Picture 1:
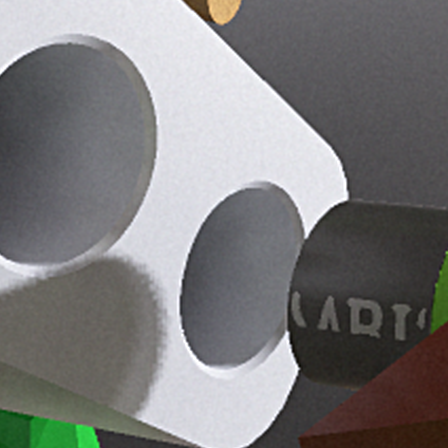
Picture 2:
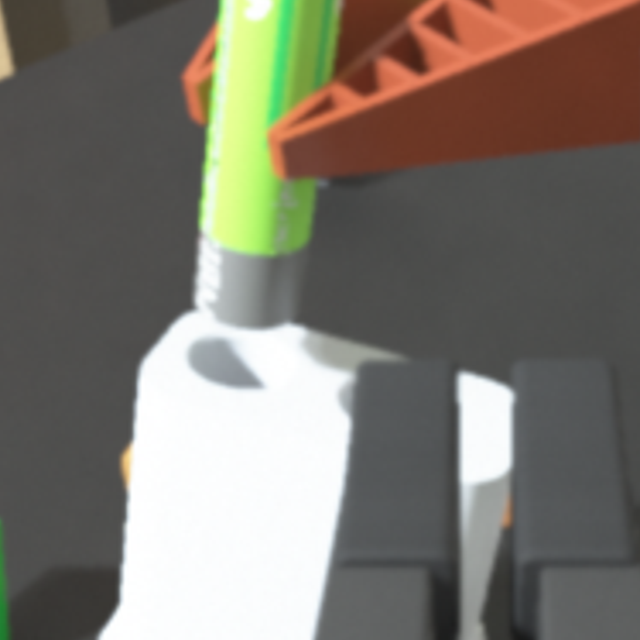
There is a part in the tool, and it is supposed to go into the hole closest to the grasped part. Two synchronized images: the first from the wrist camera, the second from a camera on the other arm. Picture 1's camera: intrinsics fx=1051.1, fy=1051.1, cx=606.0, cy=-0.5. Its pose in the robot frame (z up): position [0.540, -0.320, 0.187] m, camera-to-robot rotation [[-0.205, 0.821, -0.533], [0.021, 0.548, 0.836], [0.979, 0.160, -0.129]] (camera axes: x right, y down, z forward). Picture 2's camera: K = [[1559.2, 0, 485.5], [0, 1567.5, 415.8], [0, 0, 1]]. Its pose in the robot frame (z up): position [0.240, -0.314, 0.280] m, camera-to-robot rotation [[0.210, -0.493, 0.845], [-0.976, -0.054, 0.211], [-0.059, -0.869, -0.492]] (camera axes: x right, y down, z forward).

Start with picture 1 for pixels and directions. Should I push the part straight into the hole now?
Yes. It's lined up and straight, so guide it straight in.
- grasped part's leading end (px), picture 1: (339, 289)
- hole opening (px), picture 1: (248, 277)
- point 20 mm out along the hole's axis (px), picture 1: (392, 296)
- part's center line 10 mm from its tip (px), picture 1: (414, 299)
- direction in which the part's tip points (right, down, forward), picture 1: [-0.95, -0.01, 0.33]
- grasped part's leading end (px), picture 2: (247, 305)
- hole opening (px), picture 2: (240, 359)
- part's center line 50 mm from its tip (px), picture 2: (273, 73)
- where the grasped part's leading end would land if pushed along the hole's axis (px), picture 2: (240, 359)
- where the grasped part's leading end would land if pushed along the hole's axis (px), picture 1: (248, 278)
